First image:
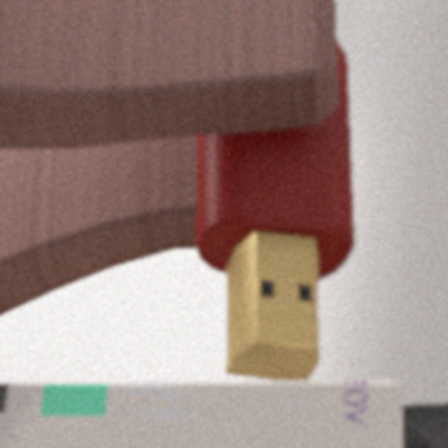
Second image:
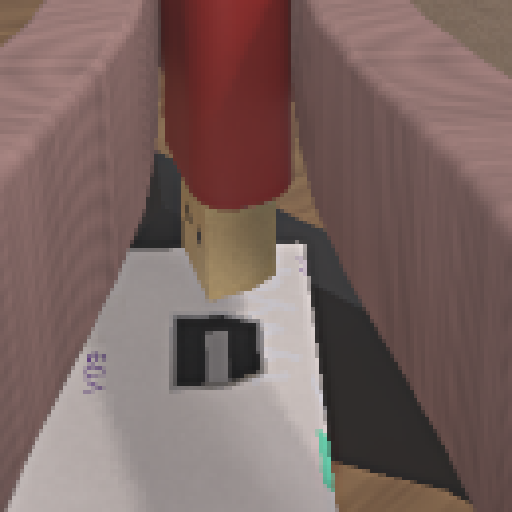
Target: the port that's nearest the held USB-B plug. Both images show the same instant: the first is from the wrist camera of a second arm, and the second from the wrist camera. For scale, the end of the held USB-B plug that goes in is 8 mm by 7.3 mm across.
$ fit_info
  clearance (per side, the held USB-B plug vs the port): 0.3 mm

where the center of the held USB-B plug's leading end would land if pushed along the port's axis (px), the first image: (274,417)
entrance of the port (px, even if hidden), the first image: (227,425)
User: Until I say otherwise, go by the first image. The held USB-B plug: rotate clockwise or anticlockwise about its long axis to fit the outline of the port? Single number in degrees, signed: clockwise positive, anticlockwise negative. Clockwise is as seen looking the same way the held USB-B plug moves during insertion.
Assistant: 18
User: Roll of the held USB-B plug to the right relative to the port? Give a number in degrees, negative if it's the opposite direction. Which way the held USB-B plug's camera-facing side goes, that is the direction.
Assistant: 18
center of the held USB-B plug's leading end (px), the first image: (276,363)
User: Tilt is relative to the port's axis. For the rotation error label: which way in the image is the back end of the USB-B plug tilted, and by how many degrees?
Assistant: Left, 2°
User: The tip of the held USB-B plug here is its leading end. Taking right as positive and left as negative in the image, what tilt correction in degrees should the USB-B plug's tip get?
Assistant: -2°
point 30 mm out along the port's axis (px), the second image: (202,67)
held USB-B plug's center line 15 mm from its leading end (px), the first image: (274,228)
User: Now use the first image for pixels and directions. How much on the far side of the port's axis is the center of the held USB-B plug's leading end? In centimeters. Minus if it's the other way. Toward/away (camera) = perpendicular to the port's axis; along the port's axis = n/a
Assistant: -0.20
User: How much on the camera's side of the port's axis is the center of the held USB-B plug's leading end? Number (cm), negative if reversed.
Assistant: 0.20
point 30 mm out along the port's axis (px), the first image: (240,164)
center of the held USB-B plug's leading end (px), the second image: (231,265)
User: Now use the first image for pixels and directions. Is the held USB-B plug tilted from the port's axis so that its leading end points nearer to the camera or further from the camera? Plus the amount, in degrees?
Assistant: 1° further
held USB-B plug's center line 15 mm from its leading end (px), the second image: (227,133)
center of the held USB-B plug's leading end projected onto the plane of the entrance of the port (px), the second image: (233,315)
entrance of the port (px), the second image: (216,349)
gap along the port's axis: 0.57 cm
